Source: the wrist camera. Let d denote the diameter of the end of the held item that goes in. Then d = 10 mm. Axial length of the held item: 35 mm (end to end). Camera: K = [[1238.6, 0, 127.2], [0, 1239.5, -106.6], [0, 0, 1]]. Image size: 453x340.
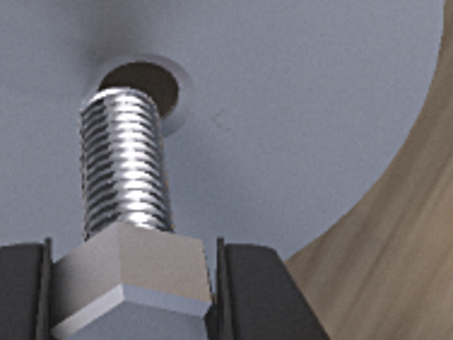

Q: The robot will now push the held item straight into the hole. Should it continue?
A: Not yet. Move the held item 2.6 mm right and 2.3 mm away from the camera. Then slide it straight in.
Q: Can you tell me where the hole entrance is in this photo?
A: (138, 99)
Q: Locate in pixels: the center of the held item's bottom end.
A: (118, 118)
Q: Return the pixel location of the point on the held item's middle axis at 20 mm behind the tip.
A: (129, 240)
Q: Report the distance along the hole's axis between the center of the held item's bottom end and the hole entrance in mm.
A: 6.2 mm
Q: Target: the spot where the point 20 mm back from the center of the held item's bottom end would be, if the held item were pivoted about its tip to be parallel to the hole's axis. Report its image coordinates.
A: (127, 240)
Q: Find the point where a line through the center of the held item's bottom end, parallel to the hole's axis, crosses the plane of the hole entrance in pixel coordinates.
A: (116, 86)
